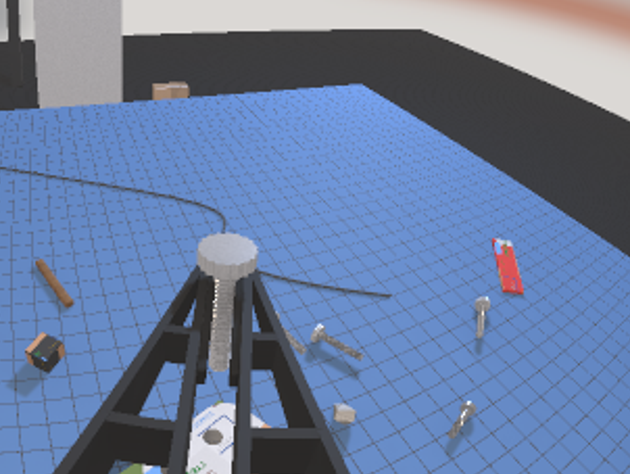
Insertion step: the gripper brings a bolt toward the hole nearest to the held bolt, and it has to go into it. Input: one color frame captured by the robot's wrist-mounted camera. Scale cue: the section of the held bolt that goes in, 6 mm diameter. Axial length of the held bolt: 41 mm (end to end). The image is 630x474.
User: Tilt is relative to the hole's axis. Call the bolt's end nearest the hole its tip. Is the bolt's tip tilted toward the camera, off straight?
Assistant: Yes.
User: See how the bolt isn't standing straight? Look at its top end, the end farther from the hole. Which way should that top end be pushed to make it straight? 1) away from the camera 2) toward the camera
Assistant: 2
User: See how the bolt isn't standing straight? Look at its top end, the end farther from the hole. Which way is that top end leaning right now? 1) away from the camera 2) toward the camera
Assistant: 1
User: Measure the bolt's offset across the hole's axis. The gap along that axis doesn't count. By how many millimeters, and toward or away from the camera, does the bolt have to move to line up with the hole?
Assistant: 3 mm toward the camera.
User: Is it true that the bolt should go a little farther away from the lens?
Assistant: No
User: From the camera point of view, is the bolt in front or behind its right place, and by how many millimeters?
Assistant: Behind, 3 mm
